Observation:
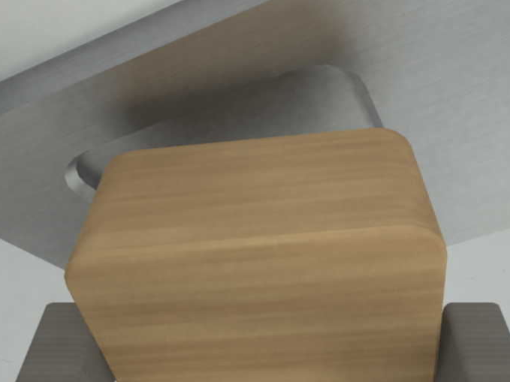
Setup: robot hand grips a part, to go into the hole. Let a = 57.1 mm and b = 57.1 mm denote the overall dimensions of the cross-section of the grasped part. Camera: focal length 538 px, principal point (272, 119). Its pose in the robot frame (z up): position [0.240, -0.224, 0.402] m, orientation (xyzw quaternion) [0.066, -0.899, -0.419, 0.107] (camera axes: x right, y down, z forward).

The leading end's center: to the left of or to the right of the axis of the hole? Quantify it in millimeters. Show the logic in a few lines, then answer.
Leading end at (270, 246), hole at (255, 190)
Gap along the axis ≈ 16.4 mm
Pushed straight in, it lands at (260, 180)
Its miss has a component of 6.8 px to the right
Scale that way ≈ 4.37 px/mm
Offset = 6.8 / 4.37 = 1.6 mm
So: Right, 1.6 mm
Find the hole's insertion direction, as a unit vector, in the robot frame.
[0.00, 0.00, -1.00]
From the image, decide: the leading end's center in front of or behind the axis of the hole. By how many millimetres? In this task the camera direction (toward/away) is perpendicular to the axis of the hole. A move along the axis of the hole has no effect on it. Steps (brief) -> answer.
Leading end at (270, 246), hole at (255, 190)
Gap along the axis ≈ 16.4 mm
Pushed straight in, it lands at (260, 180)
Its miss has a component of 8.8 px toward the viewer
Scale that way ≈ 2.33 px/mm
Offset = 8.8 / 2.33 = 3.8 mm
So: In front, 3.8 mm
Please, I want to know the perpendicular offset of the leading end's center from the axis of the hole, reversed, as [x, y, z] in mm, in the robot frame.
[0.5, 4.1, 0.0]
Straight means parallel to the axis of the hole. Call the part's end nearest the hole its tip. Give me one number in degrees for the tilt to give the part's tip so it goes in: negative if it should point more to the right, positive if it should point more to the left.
+7°
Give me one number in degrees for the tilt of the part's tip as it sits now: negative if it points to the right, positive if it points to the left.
-7°
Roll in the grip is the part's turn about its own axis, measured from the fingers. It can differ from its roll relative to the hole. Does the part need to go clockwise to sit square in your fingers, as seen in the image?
Yes
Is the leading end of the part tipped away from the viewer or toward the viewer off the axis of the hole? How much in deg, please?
Away, 17 deg
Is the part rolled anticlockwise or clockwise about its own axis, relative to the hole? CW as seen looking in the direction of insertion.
Clockwise
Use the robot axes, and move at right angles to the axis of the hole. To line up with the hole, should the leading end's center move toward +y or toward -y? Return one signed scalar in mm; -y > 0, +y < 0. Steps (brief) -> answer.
Move to the right ≈ -1.6 mm, along [-0.96, -0.26, 0.00]
Move away from the viewer ≈ 3.8 mm, along [-0.26, 0.96, 0.00]
y: -1.6 × -0.26 + 3.8 × 0.96 = 4.1 mm
So: -4.1
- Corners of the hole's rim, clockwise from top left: (55, 170), (341, 59), (409, 205), (202, 271)
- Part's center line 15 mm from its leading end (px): (270, 308)
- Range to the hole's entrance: 12.6 cm
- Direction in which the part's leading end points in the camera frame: [0.00, -0.57, 0.82]
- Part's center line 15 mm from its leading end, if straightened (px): (280, 318)
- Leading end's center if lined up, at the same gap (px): (264, 255)
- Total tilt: 18 deg
